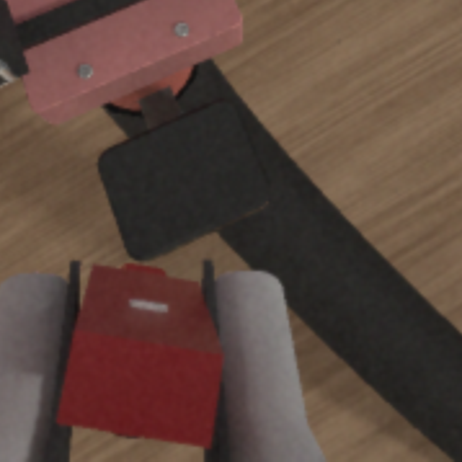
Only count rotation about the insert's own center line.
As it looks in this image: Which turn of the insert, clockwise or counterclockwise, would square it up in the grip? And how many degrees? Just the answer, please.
Counterclockwise, 9 deg
